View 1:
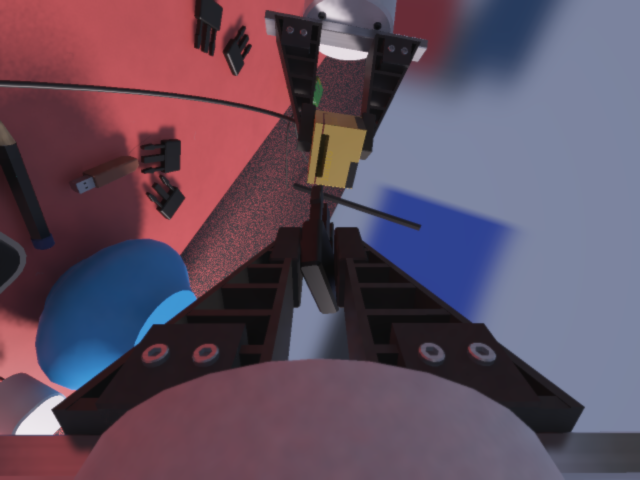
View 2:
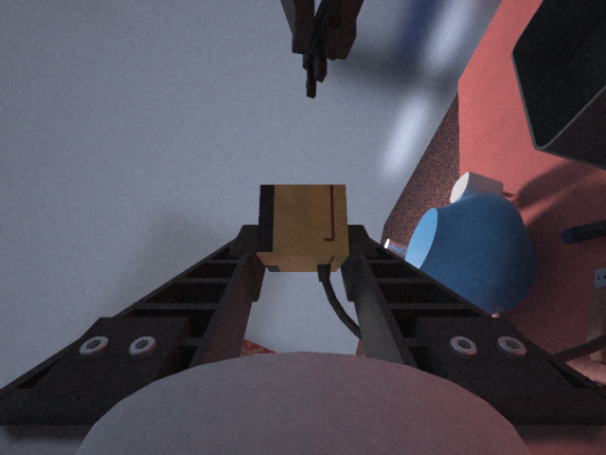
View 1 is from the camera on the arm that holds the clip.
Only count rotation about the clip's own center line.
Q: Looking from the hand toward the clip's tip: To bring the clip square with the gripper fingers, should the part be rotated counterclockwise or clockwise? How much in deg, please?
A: Clockwise, 14°
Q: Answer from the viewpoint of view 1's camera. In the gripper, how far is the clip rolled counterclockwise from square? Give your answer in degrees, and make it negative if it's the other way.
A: 14
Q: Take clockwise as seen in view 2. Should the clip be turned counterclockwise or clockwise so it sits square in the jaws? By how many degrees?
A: Counterclockwise, 14°
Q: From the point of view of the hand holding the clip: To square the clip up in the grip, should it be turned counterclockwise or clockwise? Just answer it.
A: Clockwise
